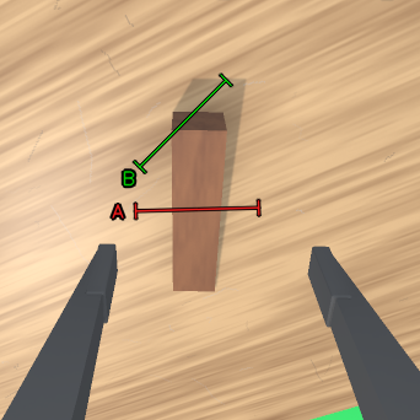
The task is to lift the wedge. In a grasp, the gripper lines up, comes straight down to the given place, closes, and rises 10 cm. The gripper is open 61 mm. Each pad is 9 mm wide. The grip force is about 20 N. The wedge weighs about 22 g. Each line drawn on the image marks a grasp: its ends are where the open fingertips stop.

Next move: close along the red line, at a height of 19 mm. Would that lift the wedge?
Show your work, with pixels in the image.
Open fingertips: (135, 211) and (258, 207)
Way in: clear.
Between the pads: nothing. They close 3 mm short of it.
Answer: No.
